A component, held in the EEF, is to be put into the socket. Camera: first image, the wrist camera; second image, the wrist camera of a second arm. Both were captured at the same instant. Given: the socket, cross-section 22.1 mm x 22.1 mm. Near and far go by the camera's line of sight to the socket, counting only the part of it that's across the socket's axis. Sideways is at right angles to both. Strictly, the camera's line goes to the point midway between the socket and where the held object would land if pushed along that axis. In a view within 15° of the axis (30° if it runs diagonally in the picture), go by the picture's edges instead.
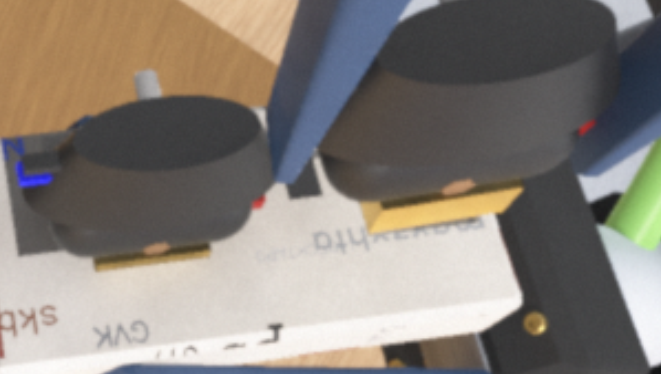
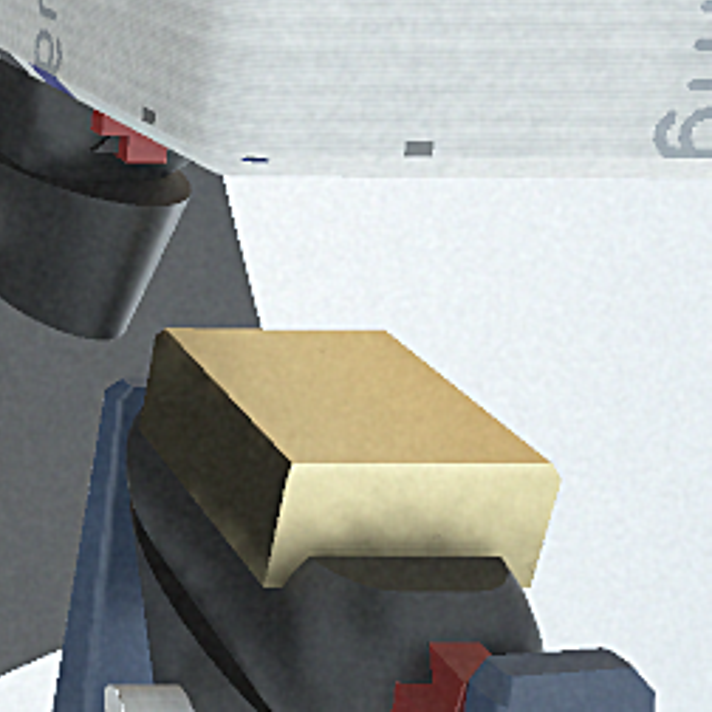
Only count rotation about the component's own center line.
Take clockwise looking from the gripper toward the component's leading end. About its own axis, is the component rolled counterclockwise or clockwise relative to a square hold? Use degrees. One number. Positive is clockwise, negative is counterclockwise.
-6
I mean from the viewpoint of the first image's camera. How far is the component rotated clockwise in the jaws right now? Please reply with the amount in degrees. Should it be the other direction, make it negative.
-6
